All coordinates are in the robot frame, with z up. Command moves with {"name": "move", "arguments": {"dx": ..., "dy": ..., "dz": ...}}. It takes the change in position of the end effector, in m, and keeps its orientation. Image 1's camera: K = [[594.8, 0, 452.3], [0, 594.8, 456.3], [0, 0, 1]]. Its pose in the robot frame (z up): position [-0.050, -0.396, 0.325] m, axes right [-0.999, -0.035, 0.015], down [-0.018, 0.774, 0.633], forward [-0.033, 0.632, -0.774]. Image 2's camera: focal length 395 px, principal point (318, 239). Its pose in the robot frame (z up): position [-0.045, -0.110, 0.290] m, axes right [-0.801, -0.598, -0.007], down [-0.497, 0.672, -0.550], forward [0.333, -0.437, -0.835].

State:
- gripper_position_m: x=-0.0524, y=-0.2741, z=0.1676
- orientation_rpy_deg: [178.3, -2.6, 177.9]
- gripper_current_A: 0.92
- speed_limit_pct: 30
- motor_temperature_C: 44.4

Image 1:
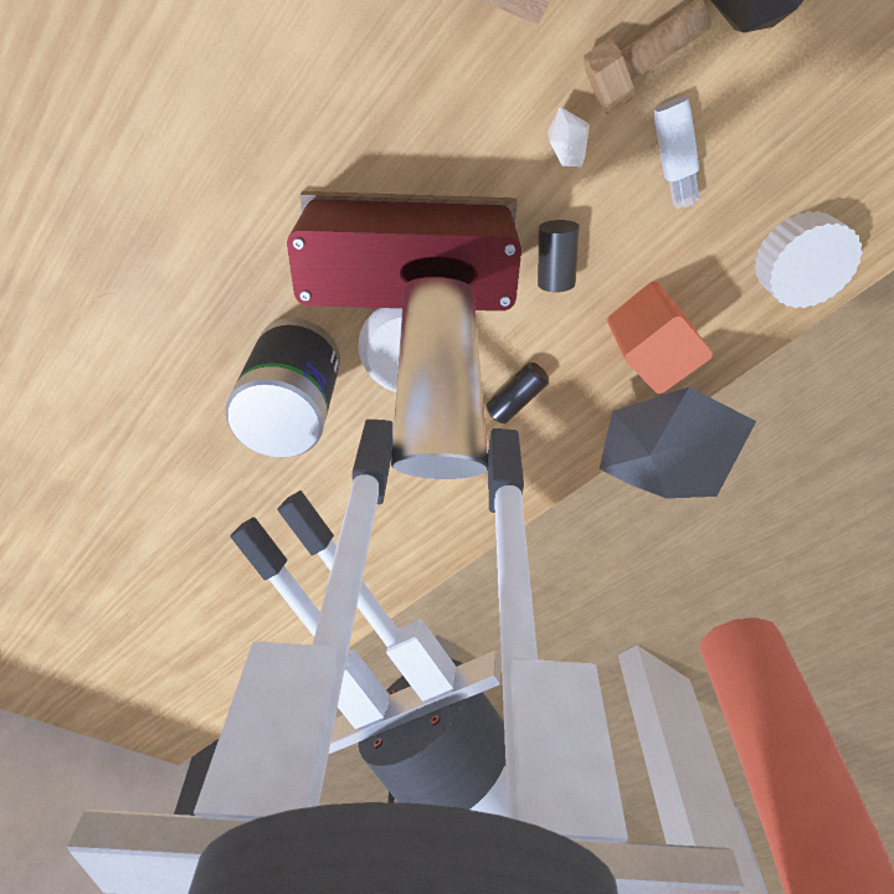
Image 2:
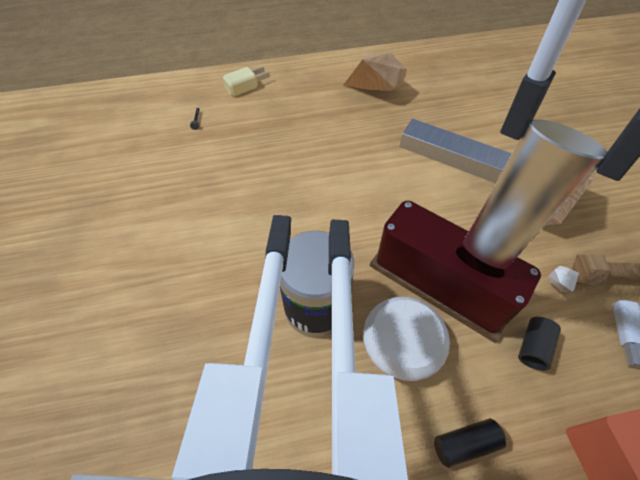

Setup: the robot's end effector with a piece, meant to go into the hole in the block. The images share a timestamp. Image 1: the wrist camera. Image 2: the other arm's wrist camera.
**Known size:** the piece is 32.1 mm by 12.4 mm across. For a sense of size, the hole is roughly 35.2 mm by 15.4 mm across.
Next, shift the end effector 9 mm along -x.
{"name": "move", "arguments": {"dx": -0.0090, "dy": 0.0000, "dz": 0.0000}}
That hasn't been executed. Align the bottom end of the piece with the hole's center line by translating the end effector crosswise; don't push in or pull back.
{"name": "move", "arguments": {"dx": 0.0000, "dy": -0.0019, "dz": 0.0000}}
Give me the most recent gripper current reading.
0.92 A
